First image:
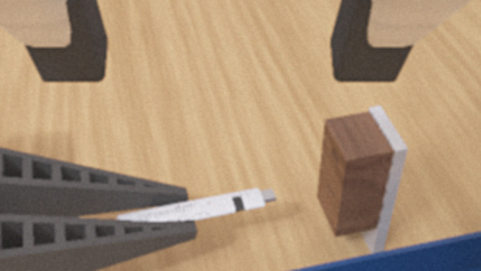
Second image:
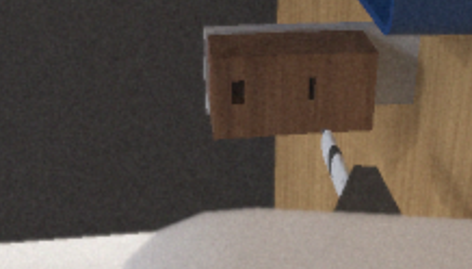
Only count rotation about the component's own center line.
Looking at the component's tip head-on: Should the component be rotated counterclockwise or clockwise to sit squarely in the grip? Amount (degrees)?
10.7° counterclockwise
